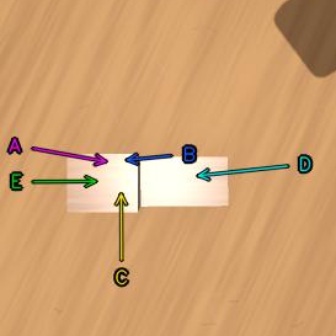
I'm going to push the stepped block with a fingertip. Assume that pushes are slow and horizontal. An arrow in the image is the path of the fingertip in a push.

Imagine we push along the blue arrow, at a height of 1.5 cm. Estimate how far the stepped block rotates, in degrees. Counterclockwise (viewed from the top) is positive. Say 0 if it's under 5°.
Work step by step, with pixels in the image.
The push goes from [171, 155] to [127, 160].
In the image, it goes mostly left.
The center of mass is at [126, 182].
The push's line passes above the center of mass.
Pushing left, above the center of mass, turns it counterclockwise.
Answer: 25
